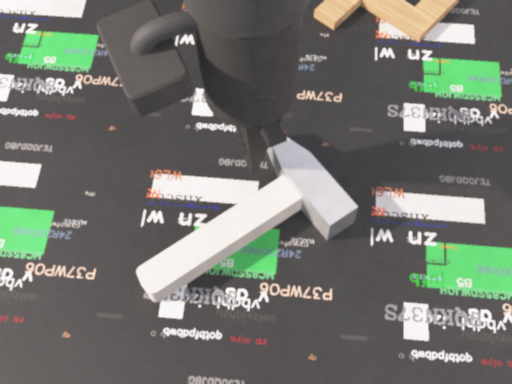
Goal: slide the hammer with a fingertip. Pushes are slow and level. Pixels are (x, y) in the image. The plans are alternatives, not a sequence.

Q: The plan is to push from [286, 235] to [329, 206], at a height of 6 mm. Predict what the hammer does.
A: It slides, and turns counterclockwise by about 25° (seen from above).

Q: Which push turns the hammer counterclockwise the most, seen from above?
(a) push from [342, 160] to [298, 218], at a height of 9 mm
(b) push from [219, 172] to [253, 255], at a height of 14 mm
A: (b)

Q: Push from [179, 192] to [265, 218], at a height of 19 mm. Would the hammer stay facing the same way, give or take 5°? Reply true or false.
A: false

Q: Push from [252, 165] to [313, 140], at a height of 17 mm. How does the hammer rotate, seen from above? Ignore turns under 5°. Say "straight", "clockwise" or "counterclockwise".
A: clockwise

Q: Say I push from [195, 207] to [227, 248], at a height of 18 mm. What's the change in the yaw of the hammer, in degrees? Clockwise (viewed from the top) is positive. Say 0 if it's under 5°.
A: -21

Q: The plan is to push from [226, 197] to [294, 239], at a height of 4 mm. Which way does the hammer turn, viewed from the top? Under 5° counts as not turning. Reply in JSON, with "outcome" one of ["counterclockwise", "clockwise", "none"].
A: {"outcome": "counterclockwise"}

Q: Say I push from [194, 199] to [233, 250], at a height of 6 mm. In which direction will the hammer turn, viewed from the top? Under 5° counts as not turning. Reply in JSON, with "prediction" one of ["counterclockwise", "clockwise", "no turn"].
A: {"prediction": "counterclockwise"}
